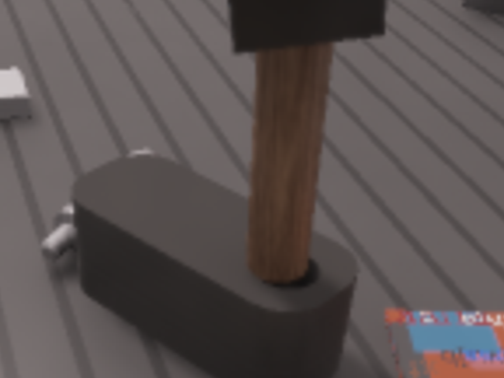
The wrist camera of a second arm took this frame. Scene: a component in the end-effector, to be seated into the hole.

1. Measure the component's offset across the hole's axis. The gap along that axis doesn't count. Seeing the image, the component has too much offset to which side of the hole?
The left
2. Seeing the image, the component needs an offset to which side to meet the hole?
The right
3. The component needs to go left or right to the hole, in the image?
Right
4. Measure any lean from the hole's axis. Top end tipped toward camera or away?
toward
